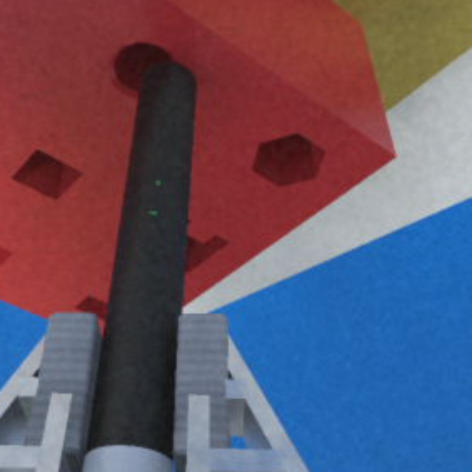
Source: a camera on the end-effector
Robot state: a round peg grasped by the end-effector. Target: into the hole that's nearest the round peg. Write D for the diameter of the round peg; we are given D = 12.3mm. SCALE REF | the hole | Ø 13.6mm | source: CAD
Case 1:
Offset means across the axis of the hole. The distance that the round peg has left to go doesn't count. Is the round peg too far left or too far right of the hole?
right
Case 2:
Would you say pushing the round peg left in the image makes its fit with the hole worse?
No
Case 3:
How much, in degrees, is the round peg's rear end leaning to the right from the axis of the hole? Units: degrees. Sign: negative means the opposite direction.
-1.2
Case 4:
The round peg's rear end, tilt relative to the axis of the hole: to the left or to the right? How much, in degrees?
1.2 deg left
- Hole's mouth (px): (144, 71)
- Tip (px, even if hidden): (169, 81)
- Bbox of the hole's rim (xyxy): [113, 46, 174, 95]
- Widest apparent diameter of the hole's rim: 62 px
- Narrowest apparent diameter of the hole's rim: 49 px
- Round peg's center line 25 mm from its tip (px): (160, 164)
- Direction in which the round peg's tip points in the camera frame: [0.05, -0.73, 0.68]
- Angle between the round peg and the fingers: 2.7 deg
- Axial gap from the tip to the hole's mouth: 2.2 mm
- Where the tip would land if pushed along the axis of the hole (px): (169, 74)
